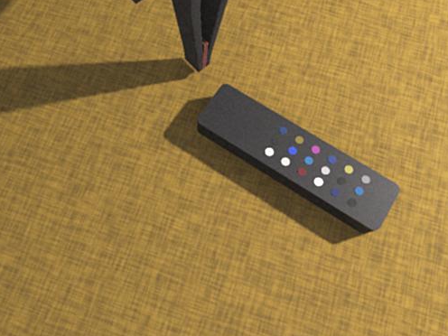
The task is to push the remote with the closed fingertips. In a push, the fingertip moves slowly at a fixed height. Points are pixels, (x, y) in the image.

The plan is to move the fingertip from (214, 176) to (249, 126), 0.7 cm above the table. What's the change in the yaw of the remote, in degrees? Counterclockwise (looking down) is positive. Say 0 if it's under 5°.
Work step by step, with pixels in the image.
In the image, it goes mostly up.
The center of mass is at (293, 157).
The push's line passes left of the center of mass.
Pushing up, left of the center of mass, turns it clockwise.
Answer: -21
